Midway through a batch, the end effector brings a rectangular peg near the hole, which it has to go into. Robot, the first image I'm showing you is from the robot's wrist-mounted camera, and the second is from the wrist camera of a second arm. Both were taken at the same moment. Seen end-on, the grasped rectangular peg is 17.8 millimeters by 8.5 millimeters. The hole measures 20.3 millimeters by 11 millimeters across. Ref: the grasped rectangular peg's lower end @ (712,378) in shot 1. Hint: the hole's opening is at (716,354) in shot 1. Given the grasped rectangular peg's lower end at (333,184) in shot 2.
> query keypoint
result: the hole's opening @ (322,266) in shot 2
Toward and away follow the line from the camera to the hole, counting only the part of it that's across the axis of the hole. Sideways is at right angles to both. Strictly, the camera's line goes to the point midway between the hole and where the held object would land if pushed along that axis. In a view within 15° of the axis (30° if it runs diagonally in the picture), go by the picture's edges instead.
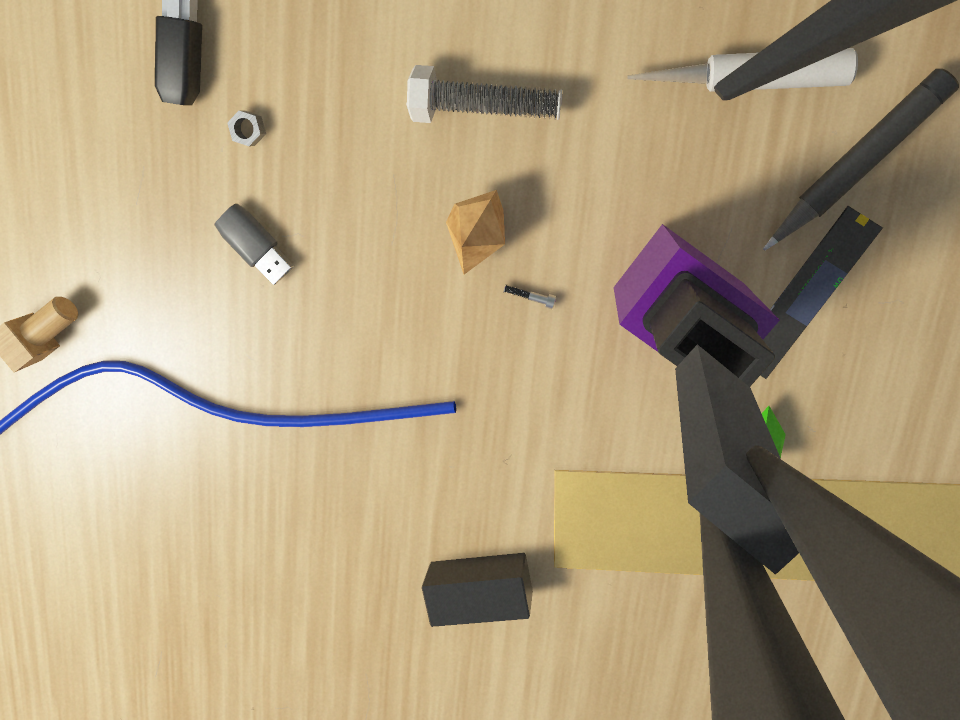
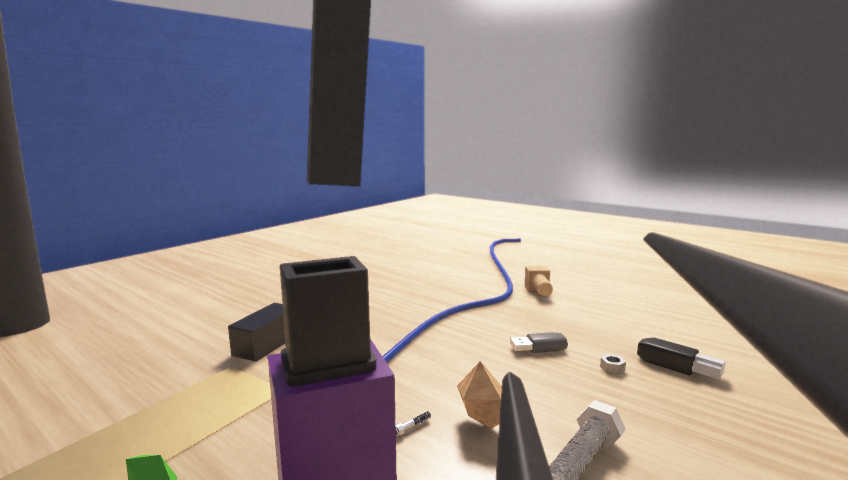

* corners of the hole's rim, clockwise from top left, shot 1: (700,319), (755,359), (731,387), (676,348)
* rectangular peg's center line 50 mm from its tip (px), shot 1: (729,441)
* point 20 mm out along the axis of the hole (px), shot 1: (727,374)
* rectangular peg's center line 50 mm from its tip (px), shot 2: (340,34)
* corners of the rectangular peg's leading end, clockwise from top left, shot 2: (306,181), (355,183), (360,186), (309,184)
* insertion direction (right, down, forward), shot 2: [0.01, 0.97, 0.24]
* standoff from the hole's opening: 29 mm
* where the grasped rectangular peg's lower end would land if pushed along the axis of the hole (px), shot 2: (337,263)
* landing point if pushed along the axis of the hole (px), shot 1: (697,347)
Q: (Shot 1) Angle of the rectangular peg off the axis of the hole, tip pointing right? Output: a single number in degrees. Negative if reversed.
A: 3
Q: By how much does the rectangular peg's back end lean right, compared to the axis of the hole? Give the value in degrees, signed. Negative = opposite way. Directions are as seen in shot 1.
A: -3
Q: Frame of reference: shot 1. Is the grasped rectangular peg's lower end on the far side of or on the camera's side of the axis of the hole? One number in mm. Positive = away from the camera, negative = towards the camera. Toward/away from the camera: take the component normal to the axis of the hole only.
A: -4
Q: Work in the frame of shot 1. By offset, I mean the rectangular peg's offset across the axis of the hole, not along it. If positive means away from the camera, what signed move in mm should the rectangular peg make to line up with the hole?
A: +4 mm
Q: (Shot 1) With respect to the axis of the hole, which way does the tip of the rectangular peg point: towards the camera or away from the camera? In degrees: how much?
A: away, 5°
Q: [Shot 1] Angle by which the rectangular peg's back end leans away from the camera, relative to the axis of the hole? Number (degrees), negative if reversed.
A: -5
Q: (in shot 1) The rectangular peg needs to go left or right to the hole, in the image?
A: Right
